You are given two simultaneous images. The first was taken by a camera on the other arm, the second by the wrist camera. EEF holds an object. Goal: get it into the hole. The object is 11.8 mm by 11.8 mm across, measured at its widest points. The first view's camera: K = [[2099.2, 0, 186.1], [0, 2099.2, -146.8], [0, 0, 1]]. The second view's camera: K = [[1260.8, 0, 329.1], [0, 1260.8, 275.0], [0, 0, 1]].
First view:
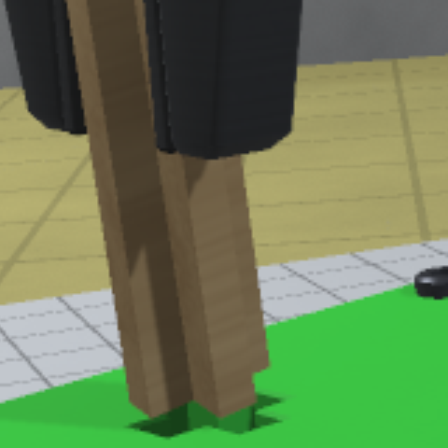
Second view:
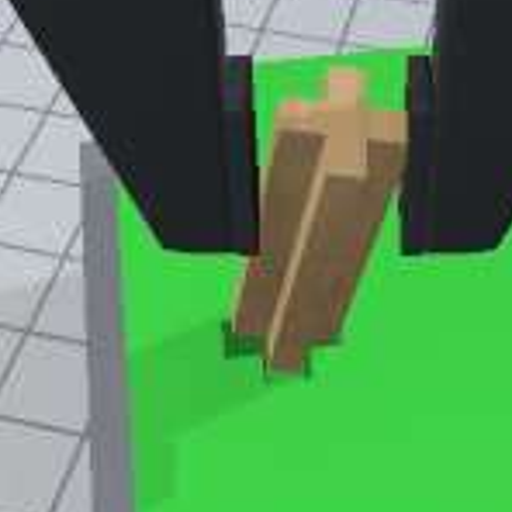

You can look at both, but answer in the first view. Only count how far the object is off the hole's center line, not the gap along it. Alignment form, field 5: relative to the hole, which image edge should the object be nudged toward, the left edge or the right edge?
Right edge
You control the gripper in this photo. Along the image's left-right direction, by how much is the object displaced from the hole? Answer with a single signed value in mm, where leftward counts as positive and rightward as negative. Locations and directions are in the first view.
+0.7 mm
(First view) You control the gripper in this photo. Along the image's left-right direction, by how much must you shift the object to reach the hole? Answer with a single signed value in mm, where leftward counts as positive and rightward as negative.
-0.7 mm
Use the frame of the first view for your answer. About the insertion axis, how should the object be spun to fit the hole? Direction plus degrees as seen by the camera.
CCW 8.5°
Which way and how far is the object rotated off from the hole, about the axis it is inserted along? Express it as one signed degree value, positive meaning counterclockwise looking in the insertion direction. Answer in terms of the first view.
-8.5°
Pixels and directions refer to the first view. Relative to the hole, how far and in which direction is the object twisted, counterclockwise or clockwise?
It's twisted 8.5° clockwise.
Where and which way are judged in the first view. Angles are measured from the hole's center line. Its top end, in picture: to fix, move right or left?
right
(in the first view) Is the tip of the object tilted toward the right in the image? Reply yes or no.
yes
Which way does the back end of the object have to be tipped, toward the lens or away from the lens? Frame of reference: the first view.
Away from the lens
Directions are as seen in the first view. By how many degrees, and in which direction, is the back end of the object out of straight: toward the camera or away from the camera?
13.1°, toward the camera
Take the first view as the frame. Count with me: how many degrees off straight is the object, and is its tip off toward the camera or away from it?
13.1 degrees, away from the camera.
